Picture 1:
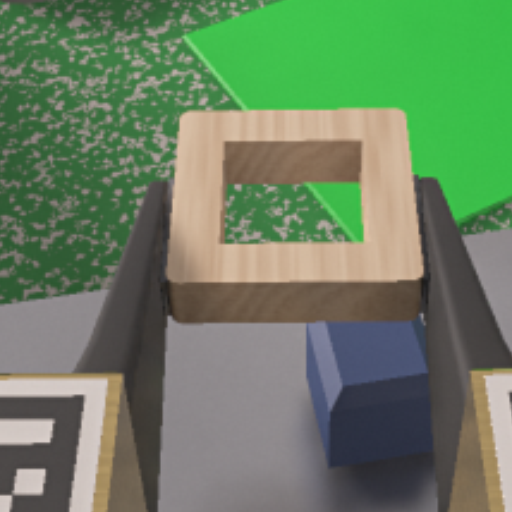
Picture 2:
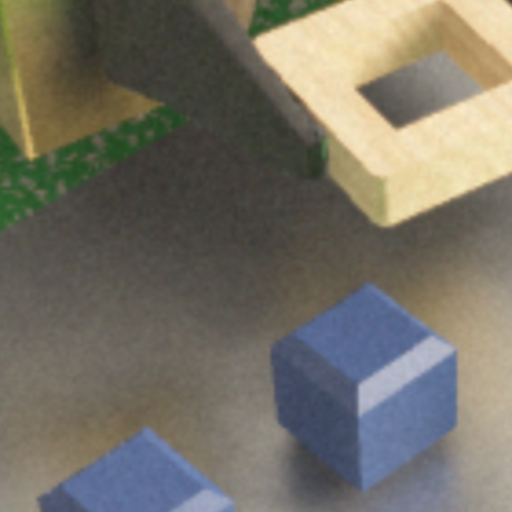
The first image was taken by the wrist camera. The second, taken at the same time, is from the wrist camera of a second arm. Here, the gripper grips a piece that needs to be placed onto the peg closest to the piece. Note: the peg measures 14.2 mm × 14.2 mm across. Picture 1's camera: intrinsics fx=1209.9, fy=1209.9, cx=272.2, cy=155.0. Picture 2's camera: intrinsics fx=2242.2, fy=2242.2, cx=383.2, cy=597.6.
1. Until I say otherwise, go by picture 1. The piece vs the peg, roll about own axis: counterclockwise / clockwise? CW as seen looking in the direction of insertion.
Clockwise

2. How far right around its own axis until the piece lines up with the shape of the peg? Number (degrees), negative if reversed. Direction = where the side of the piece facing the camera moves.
10.4

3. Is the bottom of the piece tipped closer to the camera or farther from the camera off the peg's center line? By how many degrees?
0.0°

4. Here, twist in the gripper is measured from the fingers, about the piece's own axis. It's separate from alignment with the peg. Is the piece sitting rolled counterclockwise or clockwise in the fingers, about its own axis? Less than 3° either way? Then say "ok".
ok

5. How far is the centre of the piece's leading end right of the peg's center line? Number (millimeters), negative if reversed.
-9.4

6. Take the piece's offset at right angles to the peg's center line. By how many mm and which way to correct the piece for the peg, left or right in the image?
9.4 mm right

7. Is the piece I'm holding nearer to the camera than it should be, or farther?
It's nearer than it should be.
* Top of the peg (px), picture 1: (375,344)
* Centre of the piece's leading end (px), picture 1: (294,232)
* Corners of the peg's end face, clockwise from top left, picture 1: (324,318), (405,305), (428,372), (342,386)
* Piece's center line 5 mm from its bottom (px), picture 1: (293,199)
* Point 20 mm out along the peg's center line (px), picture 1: (381,232)
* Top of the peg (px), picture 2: (362,334)
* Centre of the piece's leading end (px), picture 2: (420,115)
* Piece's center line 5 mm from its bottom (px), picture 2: (419,75)
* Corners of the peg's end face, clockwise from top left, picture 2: (293,333), (366,286), (431,335), (358,385)
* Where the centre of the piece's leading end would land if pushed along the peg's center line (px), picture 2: (424,283)
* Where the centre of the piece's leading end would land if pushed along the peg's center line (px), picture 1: (295,365)

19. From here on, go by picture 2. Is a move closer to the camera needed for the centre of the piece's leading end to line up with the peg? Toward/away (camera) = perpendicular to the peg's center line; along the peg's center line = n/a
Yes

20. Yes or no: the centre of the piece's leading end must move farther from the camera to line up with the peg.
No
